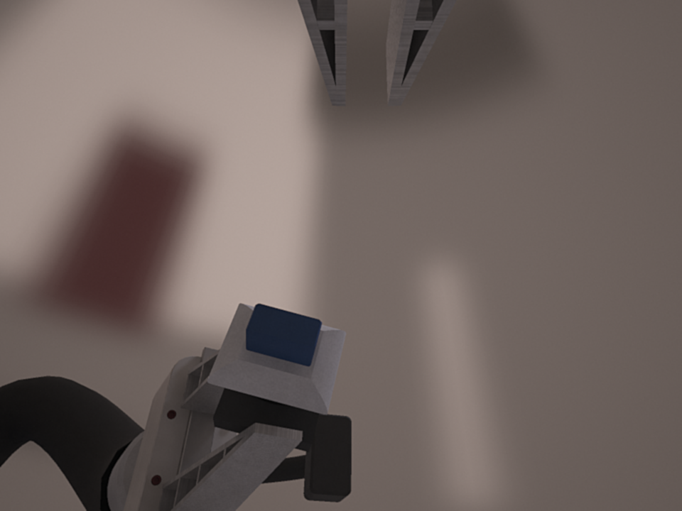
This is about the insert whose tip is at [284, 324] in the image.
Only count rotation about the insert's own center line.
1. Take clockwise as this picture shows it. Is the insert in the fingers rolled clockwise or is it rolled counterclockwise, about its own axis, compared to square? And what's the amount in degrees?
Clockwise, 11.1°

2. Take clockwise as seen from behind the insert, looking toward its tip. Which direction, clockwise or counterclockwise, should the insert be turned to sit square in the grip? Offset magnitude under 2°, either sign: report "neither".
Clockwise

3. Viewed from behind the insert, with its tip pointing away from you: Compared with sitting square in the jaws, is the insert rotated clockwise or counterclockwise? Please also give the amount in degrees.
Counterclockwise, 11.1°

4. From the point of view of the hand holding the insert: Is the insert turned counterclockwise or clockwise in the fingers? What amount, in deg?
Counterclockwise, 11.1°
